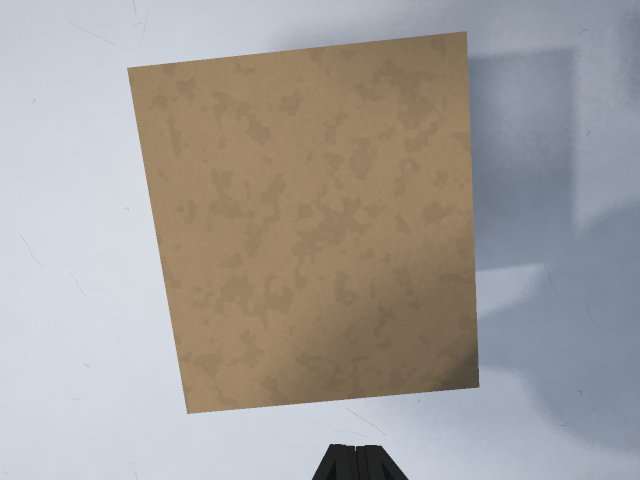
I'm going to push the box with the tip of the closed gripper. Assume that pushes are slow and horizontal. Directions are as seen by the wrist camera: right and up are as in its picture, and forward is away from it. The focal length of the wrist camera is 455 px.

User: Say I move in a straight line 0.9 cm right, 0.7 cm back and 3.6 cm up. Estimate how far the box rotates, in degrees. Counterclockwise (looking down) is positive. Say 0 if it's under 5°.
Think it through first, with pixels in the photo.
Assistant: The push goes from [354, 465] to [397, 319].
In the photo, it goes mostly up.
The center of mass is at [317, 211]. Projected to the push's height, it's at [316, 224].
The push's line passes right of the center of mass.
Pushing up, right of the center of mass, turns it counterclockwise.
Answer: 10

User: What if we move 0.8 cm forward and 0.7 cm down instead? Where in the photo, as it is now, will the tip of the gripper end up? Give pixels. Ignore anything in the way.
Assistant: [352, 475]

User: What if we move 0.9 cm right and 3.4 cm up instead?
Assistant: [391, 322]

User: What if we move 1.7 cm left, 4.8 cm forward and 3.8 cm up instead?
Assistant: [295, 286]

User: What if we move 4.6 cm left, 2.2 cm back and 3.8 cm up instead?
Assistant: [124, 323]

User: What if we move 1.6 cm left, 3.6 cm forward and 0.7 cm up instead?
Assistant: [297, 388]

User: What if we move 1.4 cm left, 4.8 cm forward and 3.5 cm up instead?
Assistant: [303, 296]
